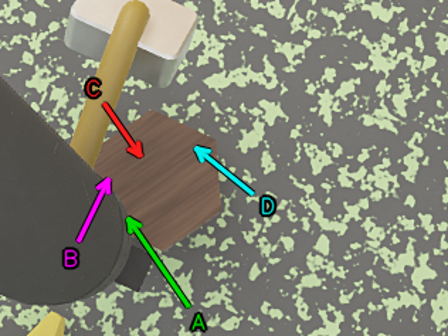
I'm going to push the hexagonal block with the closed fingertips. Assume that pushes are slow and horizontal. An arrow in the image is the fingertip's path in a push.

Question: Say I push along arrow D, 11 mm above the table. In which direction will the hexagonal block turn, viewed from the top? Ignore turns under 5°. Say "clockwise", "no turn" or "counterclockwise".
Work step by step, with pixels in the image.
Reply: The push goes from (252, 193) to (196, 148).
In the image, it goes mostly left.
The center of mass is at (158, 182).
The push's line passes above the center of mass.
Pushing left, above the center of mass, turns it counterclockwise.
Answer: counterclockwise
